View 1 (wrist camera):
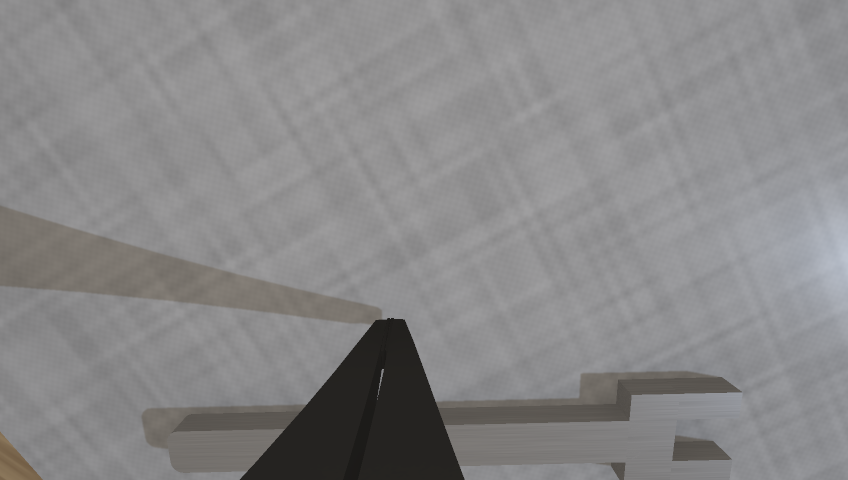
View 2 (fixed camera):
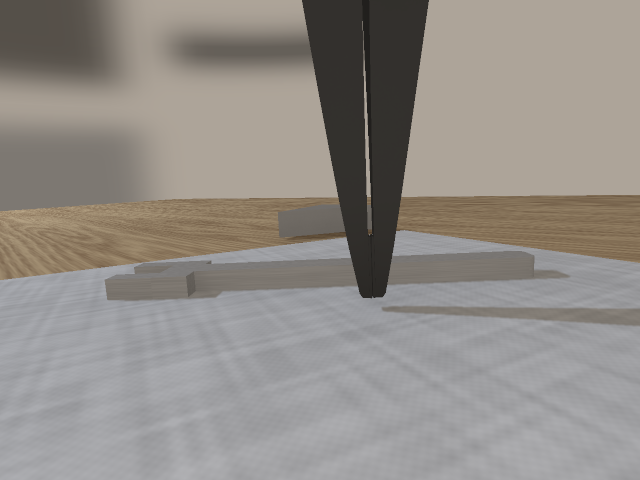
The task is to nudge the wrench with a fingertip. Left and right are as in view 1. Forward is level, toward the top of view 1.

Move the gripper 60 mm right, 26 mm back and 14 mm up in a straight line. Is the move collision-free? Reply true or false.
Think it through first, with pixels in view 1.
Path of the gripper's tip: [390, 325] to [604, 432]
Height above the table: 4 mm to 18 mm
Nothing is in the way.
Answer: true
